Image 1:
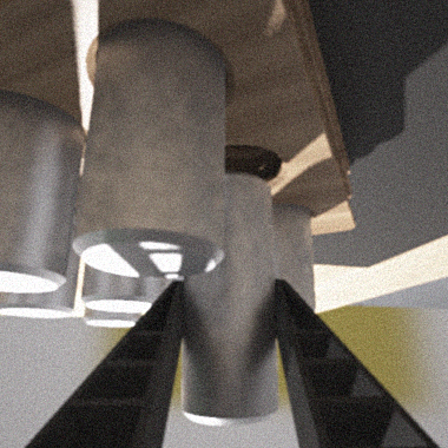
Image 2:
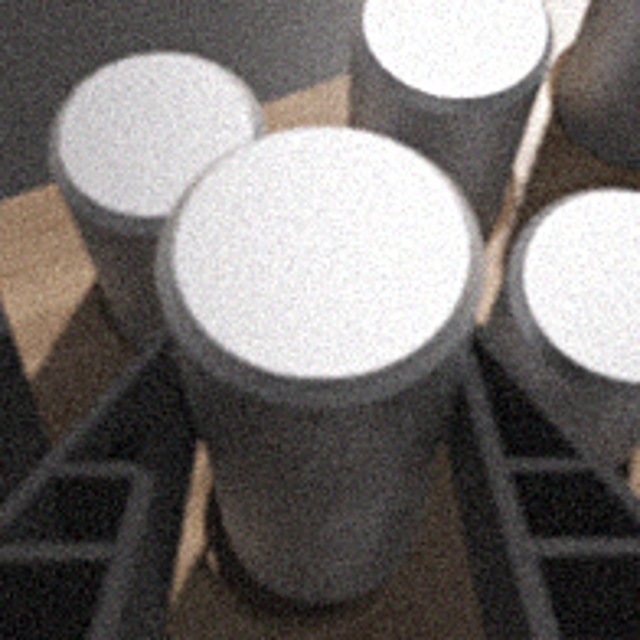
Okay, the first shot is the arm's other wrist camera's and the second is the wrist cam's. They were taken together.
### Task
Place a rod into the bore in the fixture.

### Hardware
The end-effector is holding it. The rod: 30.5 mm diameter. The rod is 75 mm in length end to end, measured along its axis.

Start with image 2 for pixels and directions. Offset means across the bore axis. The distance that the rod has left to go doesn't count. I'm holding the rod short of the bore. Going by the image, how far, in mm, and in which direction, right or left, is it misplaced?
3.7 mm, right
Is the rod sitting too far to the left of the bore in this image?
No
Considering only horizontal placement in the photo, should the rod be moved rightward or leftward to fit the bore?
It should be moved leftward.
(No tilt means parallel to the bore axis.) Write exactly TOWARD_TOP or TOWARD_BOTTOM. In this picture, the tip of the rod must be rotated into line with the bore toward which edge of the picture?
TOWARD_TOP
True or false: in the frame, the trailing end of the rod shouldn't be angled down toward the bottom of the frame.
False
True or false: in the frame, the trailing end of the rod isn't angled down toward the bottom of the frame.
True
